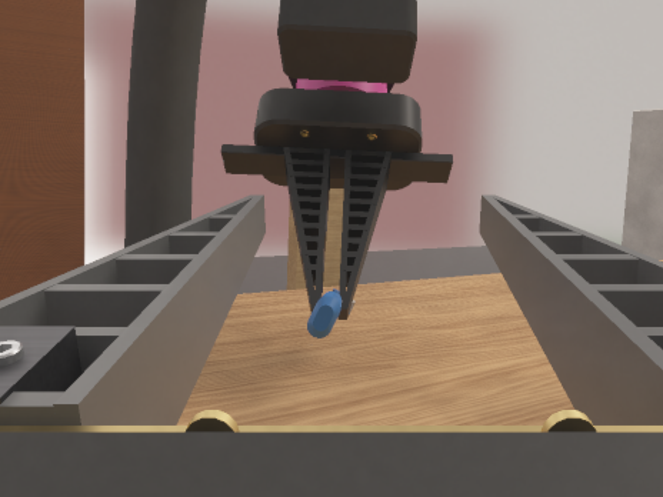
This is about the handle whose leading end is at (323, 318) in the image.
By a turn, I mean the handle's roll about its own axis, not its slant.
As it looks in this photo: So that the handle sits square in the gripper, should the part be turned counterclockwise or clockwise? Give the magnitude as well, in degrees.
counterclockwise, 24 degrees
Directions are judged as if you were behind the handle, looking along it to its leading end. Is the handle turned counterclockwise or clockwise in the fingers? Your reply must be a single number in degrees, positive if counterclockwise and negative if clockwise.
24
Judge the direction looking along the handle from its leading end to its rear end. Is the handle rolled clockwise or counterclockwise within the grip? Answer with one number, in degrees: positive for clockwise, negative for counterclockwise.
24
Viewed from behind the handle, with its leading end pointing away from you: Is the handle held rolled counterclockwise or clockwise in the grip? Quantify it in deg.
counterclockwise, 24 degrees
